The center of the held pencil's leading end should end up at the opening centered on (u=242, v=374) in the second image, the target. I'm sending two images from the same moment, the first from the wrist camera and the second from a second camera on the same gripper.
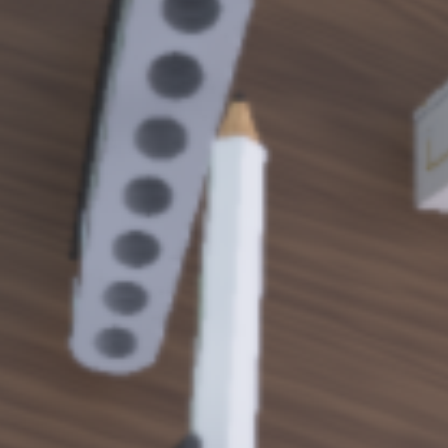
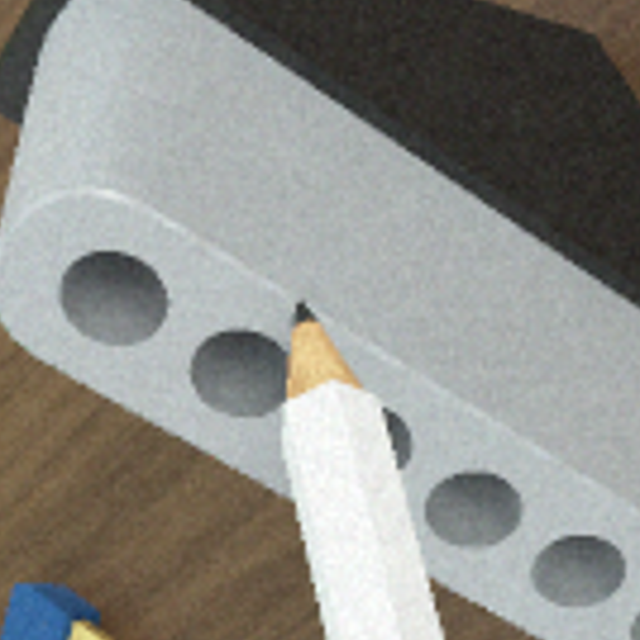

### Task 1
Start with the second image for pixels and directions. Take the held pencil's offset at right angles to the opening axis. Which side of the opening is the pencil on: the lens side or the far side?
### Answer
the lens side
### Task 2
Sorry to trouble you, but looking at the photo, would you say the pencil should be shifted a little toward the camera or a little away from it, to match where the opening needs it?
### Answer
away
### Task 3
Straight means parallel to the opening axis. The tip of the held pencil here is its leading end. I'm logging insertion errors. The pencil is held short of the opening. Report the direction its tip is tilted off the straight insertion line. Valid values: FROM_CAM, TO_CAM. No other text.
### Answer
TO_CAM
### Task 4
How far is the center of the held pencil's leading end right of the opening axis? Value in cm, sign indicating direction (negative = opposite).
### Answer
0.5
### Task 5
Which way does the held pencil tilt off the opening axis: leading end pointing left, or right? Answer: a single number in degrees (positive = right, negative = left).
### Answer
-13
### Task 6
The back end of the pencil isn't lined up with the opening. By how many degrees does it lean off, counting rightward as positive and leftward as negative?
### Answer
+13°
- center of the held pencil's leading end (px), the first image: (239, 92)
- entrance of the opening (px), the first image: (175, 76)
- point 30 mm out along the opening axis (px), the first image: (173, 168)
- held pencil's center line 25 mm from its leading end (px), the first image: (234, 196)
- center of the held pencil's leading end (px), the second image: (300, 305)
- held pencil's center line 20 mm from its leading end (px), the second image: (339, 458)
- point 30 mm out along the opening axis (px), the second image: (224, 570)
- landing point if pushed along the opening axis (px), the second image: (301, 287)
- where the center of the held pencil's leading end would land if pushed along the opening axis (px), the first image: (238, 84)
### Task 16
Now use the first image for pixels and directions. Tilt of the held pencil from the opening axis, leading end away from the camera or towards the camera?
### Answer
towards
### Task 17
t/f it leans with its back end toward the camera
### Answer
false
